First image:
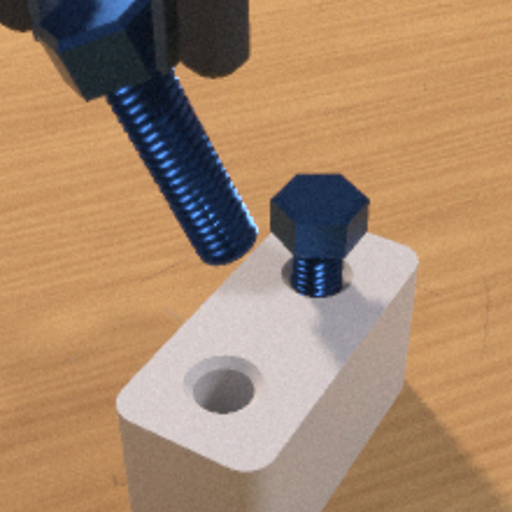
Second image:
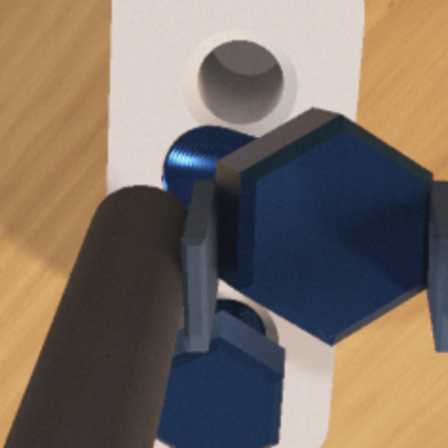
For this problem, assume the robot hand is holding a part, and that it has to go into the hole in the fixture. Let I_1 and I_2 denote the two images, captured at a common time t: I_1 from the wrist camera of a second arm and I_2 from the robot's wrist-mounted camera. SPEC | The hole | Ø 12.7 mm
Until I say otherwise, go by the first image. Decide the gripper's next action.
Swing the part's back end 21.6 deg right, pivoting on its tip. Move the part 2 mm left and 1 mm farther from the camera. Then guide it straight in.
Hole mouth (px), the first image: [223, 384]
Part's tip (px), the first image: [228, 244]
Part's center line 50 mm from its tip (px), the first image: [98, 10]
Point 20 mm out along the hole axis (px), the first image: [220, 311]
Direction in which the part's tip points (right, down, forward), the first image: [0.37, 0.69, 0.63]
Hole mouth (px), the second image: [239, 86]
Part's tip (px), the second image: [207, 172]
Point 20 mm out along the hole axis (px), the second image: [232, 128]
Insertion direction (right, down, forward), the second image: [0.01, -0.38, 0.93]
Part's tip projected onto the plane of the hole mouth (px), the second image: [225, 88]
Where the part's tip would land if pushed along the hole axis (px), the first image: [233, 386]

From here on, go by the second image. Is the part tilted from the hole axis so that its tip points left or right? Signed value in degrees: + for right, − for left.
-14.9

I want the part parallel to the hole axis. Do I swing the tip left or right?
Right

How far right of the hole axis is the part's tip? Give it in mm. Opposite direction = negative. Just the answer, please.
-2
